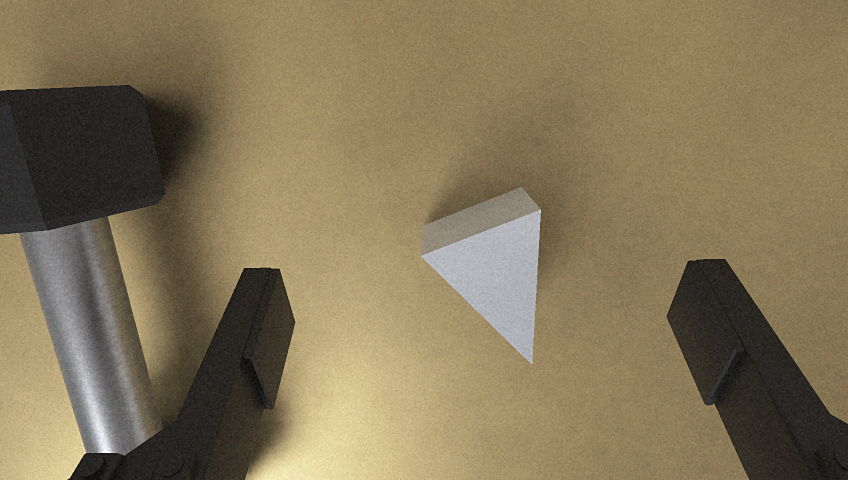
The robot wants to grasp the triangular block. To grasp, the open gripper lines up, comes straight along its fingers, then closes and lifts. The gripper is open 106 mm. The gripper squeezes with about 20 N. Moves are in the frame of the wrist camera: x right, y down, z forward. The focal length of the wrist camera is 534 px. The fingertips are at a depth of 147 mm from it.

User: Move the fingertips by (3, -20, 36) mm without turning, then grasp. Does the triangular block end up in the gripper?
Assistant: Yes

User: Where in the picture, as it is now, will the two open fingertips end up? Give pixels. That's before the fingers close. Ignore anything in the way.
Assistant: (322, 226) and (633, 219)
